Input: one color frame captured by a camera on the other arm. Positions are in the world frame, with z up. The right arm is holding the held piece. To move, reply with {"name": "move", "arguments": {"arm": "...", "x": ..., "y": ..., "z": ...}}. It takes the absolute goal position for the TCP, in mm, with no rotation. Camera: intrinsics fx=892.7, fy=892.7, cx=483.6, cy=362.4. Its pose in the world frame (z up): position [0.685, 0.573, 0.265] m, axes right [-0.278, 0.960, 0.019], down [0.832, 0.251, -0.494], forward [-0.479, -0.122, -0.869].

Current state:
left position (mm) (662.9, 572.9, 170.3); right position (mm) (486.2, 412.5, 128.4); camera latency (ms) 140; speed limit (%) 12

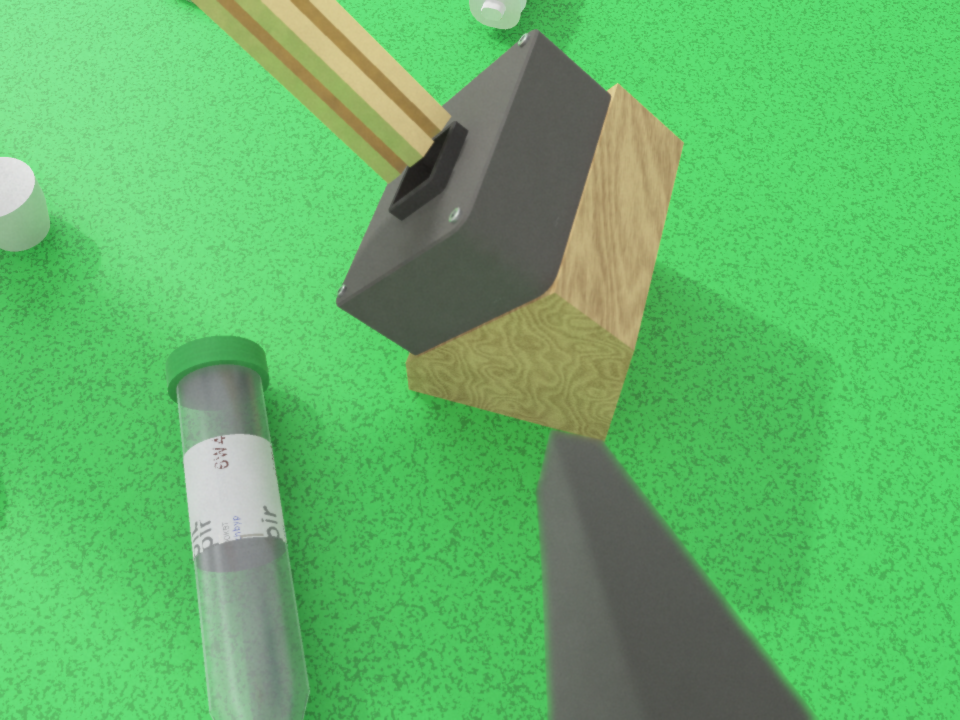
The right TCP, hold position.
{"name": "move", "arguments": {"arm": "right", "x": 486.2, "y": 412.5, "z": 128.4}}
